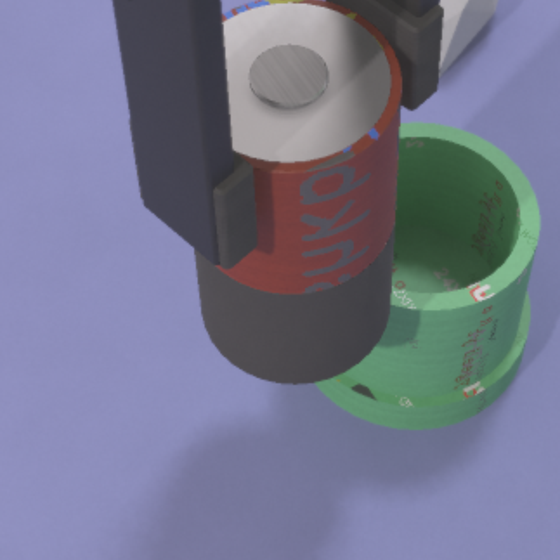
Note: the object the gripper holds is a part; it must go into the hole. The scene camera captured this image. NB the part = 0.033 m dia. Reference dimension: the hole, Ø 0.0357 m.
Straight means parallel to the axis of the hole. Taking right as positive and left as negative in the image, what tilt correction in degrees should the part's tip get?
-2°

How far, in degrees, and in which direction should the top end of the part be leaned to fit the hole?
2° to the right

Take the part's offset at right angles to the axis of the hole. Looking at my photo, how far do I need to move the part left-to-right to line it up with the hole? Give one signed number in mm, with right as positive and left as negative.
+21.4 mm

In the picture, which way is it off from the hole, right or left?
left

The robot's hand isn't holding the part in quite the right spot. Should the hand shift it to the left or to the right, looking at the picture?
It should shift it to the right.

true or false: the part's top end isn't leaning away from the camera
true

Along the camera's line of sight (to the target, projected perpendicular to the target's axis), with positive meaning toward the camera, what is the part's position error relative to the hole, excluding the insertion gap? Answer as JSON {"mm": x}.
{"mm": 23.7}
